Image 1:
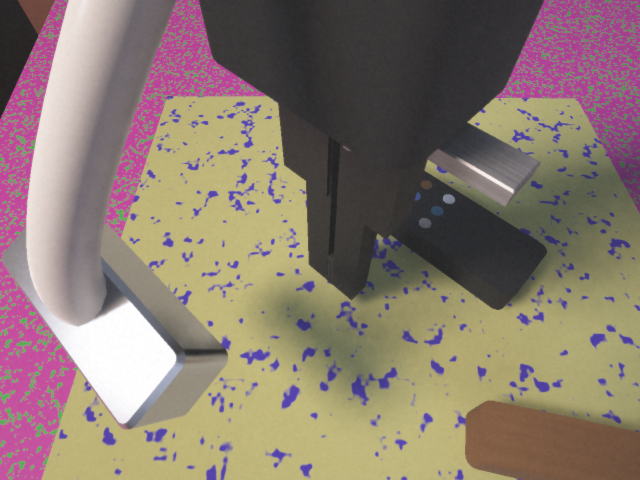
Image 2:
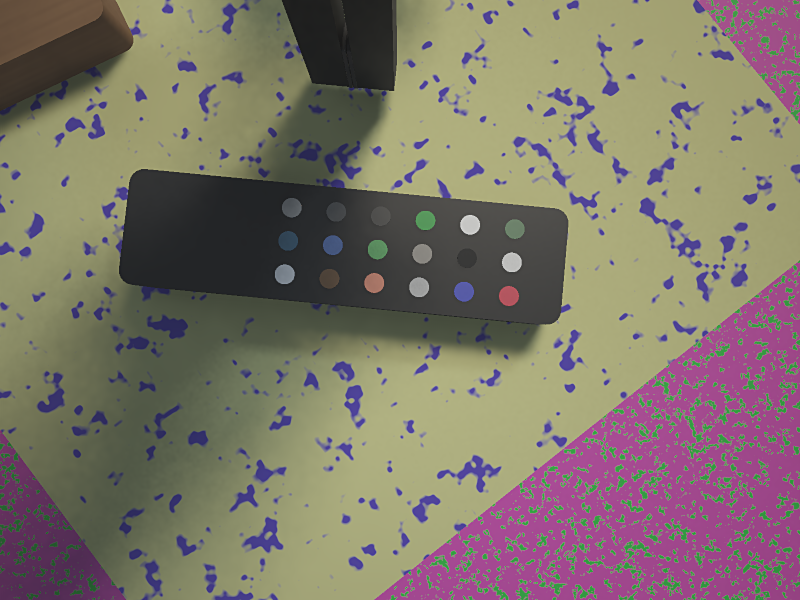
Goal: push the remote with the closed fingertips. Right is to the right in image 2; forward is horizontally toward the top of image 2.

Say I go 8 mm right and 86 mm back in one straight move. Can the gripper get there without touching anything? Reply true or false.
false
